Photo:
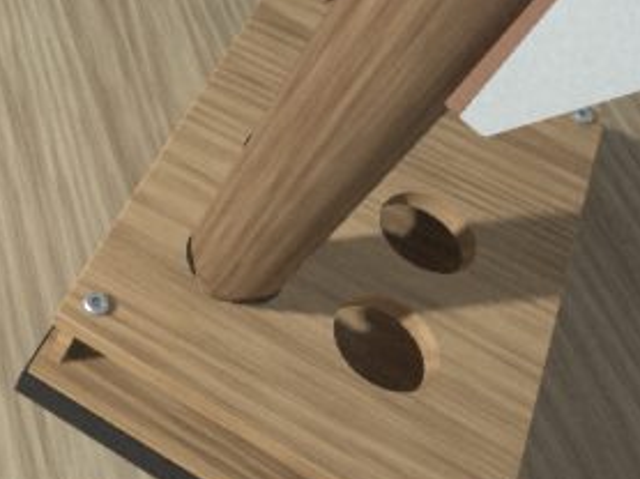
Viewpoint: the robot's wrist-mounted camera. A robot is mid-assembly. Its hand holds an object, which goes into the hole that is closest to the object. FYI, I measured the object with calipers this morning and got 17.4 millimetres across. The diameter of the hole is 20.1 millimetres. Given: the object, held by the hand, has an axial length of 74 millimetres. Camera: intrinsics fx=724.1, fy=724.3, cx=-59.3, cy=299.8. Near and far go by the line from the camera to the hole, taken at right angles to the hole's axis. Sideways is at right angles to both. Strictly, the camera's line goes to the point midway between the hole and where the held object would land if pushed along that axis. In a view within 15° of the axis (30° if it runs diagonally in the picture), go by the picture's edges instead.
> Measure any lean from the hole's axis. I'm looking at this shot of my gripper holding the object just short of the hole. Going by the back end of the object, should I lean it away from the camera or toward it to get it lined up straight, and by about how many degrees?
Away from the camera, 4.1°
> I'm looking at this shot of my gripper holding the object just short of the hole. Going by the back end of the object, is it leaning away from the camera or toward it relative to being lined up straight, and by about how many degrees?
Toward the camera, 4.1°
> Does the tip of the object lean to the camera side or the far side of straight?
It leans to the far side, by 4.1°.
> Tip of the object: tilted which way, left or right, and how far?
1.7° to the right
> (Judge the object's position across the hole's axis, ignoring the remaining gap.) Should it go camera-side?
No.
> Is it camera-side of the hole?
Yes.
